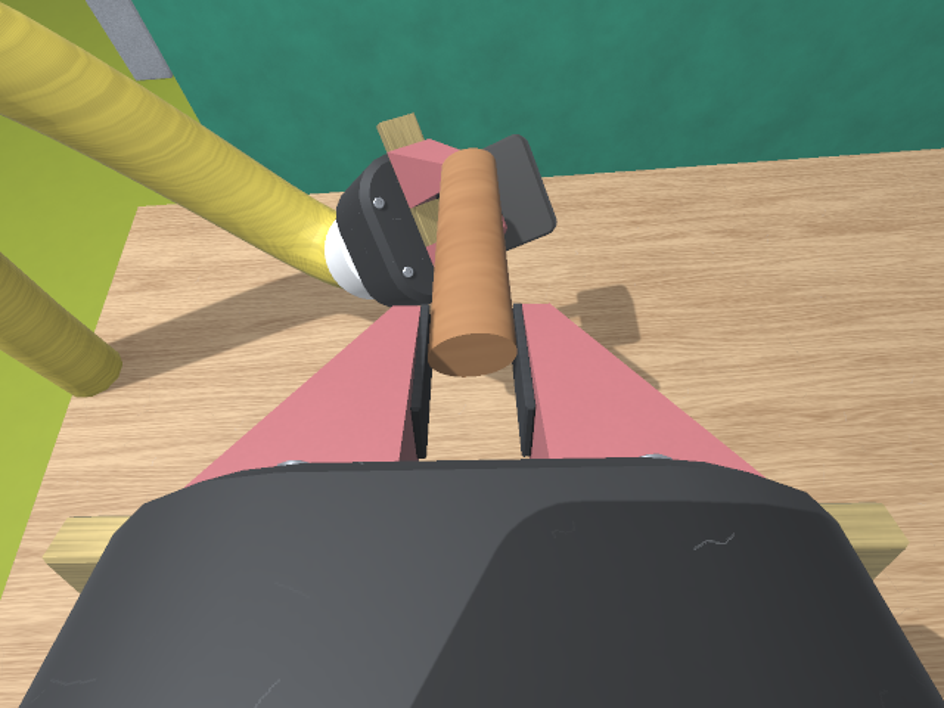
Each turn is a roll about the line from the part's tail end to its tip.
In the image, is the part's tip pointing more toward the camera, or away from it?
Away
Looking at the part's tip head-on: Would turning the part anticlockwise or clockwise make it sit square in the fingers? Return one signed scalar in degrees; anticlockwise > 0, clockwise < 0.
+10
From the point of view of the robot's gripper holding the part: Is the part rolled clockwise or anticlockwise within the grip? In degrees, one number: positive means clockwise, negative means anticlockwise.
-10
